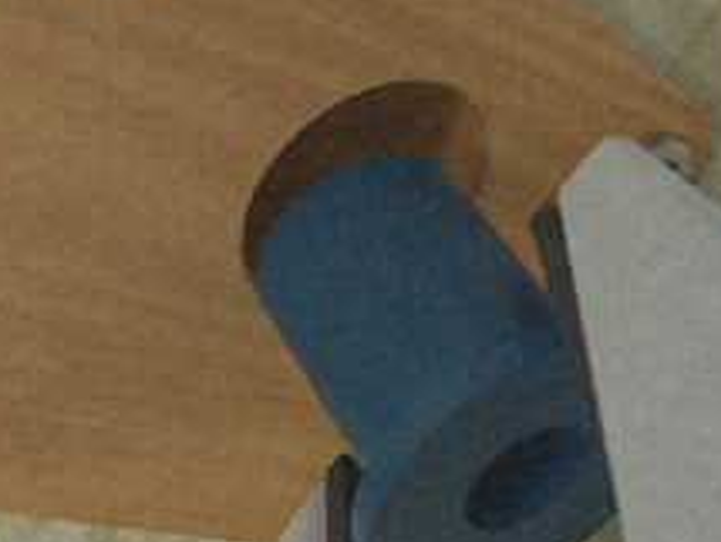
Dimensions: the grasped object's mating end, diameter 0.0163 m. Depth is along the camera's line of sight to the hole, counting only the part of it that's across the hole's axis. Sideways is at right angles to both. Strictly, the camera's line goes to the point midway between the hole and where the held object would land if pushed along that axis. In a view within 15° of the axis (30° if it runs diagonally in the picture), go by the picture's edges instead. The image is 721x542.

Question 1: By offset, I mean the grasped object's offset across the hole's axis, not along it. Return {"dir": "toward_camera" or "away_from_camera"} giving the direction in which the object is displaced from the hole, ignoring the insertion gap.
{"dir": "away_from_camera"}
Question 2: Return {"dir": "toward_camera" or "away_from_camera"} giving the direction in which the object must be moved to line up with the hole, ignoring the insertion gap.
{"dir": "toward_camera"}
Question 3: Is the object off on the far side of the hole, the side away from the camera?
Yes
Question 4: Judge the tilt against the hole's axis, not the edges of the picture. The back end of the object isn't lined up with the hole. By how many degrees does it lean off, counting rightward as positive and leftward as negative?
-2°
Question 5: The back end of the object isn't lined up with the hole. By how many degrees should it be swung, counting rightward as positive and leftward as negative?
+2°
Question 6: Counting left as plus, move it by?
-2.6 mm
